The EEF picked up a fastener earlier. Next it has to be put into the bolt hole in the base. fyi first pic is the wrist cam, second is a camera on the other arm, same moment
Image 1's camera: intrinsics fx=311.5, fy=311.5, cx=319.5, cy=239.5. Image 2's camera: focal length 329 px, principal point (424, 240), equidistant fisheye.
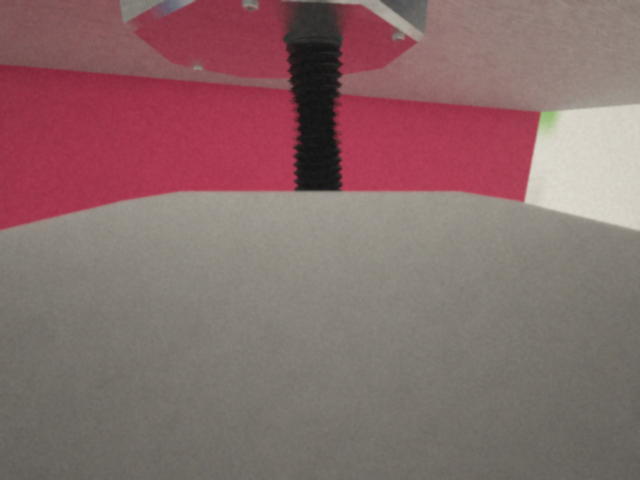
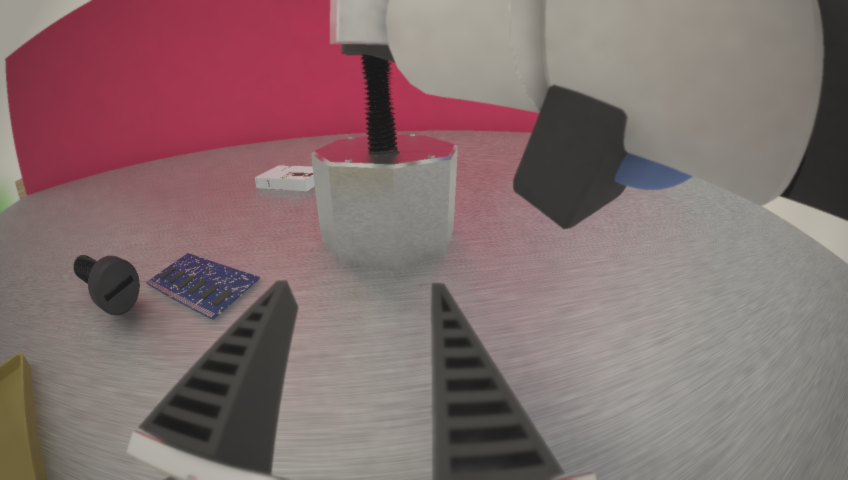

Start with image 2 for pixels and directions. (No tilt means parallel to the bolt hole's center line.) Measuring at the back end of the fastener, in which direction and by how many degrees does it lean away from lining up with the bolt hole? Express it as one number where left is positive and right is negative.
+3°
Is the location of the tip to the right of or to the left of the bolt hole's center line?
Left
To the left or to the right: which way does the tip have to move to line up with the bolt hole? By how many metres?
Right, 0.0008 m
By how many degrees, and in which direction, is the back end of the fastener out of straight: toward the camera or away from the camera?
3°, away from the camera
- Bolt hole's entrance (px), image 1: (313, 39)
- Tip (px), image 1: (314, 43)
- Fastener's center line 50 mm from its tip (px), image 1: (318, 188)
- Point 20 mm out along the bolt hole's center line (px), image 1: (313, 103)
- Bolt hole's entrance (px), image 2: (384, 152)
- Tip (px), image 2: (383, 151)
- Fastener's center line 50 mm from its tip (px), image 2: (377, 74)
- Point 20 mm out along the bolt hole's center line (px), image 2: (383, 122)
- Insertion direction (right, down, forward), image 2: [-0.01, 0.88, 0.48]
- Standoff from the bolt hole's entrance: 0.0008 m
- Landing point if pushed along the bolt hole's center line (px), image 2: (383, 152)
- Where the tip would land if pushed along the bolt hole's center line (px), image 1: (314, 40)
